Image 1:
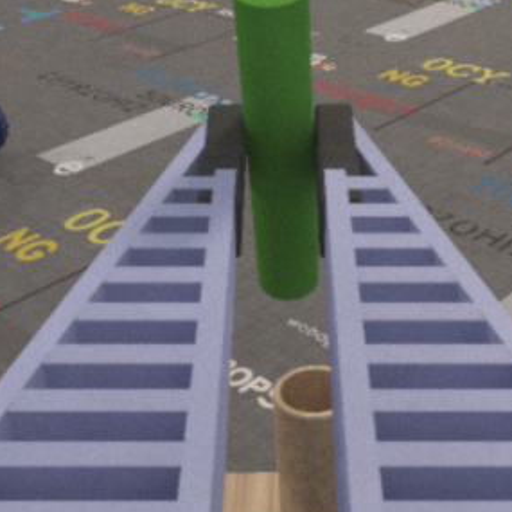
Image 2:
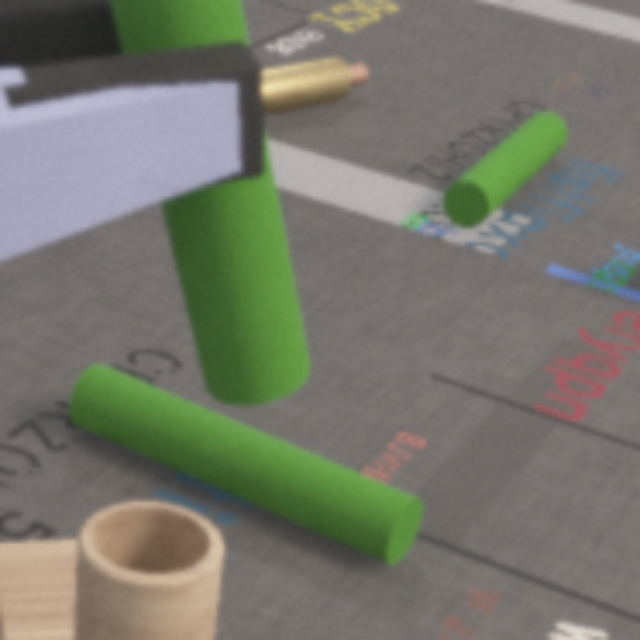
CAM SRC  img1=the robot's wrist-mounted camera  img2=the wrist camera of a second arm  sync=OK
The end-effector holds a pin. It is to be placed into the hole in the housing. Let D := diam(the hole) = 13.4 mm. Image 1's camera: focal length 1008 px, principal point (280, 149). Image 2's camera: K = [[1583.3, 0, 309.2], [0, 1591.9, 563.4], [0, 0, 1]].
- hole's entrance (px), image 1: (314, 390)
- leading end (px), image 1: (288, 277)
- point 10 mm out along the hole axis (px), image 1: (312, 346)
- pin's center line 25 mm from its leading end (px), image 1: (282, 181)
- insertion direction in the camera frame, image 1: [0.06, 0.91, 0.40]
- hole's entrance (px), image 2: (151, 539)
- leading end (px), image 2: (257, 374)
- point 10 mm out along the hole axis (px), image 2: (157, 462)
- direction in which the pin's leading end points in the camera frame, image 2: [0.16, 0.76, 0.63]
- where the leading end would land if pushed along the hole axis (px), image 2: (241, 513)
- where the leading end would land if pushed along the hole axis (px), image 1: (293, 355)

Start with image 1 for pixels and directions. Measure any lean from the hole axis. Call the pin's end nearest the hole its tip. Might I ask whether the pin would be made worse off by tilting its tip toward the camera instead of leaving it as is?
No

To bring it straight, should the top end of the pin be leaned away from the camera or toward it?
Lean it 17 degrees away from the camera.

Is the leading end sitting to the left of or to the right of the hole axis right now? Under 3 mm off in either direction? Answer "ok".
left

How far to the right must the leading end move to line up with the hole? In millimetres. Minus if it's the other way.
4

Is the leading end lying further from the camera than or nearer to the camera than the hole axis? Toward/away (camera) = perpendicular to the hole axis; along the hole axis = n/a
further

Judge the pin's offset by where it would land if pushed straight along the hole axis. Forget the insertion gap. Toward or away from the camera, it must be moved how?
Toward the camera

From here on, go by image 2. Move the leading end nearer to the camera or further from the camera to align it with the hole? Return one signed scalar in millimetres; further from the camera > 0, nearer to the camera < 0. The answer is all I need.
-7
